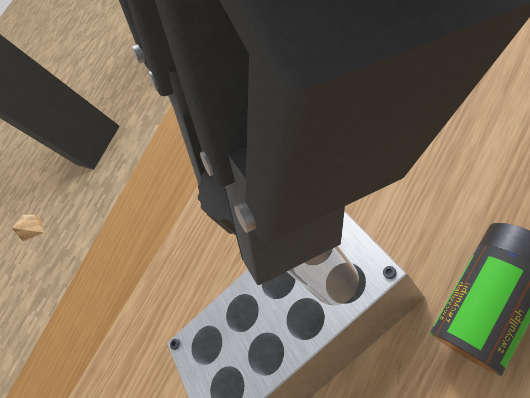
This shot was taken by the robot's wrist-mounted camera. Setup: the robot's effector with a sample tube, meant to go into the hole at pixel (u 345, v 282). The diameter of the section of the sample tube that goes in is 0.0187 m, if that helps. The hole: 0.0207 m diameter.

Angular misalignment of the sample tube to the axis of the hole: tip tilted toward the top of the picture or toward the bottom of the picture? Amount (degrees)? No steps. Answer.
1.8 degrees down
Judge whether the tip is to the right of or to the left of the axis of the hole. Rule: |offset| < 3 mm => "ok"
Right
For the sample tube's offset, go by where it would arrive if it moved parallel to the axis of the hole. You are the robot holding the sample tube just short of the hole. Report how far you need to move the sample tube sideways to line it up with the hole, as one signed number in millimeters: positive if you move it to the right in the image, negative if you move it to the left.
-10.5 mm
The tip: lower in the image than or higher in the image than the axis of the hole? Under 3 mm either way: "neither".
Lower
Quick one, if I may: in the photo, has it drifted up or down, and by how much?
Down, 14.9 mm
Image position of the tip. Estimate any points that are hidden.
(335, 282)
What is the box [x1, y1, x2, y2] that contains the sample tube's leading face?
[315, 261, 357, 303]
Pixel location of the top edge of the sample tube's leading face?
(334, 261)
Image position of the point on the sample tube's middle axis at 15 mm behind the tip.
(322, 268)
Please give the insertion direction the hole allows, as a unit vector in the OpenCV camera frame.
[0.49, 0.44, 0.75]
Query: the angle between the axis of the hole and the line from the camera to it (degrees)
25.7
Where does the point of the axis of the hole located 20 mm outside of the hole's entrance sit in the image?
(330, 270)
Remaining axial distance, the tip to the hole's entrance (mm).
44.3 mm
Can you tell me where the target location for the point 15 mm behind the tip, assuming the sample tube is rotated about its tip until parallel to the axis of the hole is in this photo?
(320, 269)
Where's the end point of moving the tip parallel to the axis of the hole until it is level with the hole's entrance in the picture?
(370, 310)
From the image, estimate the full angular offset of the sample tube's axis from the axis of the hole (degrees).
3.4
